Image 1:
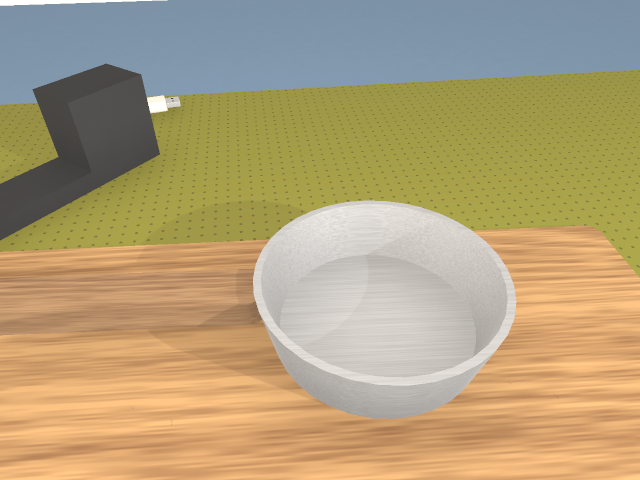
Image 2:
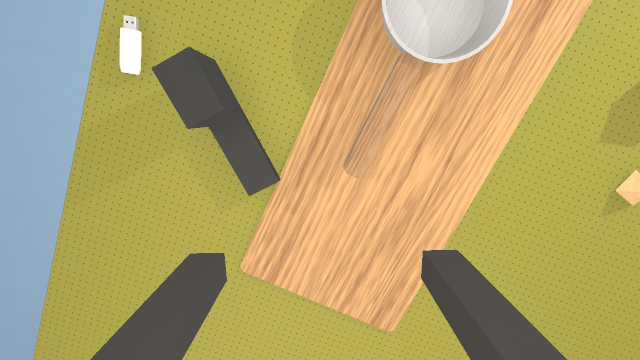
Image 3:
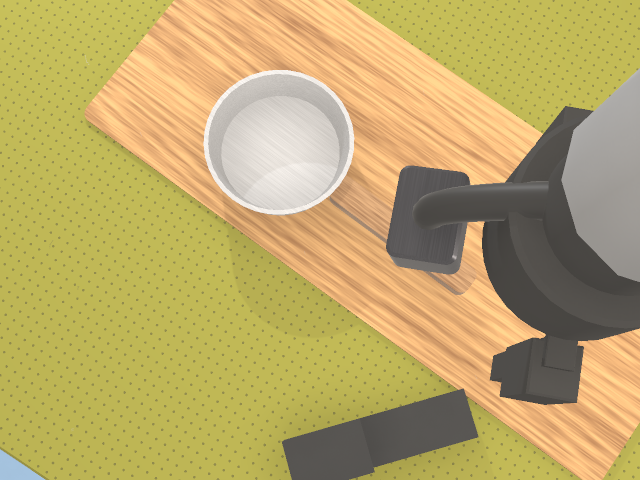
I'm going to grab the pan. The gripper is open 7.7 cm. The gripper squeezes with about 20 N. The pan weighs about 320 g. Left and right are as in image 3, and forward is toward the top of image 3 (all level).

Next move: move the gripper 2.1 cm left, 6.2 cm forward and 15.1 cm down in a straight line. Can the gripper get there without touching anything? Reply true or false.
true
